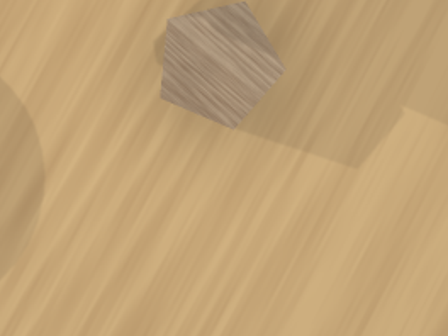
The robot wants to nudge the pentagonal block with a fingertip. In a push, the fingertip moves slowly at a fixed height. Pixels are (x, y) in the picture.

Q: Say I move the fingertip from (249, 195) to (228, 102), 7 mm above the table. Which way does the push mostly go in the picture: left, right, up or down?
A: up

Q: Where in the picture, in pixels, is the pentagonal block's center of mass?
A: (217, 66)

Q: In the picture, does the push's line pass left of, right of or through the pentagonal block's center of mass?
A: Through it

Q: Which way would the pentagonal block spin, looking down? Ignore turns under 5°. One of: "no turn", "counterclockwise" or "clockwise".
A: no turn
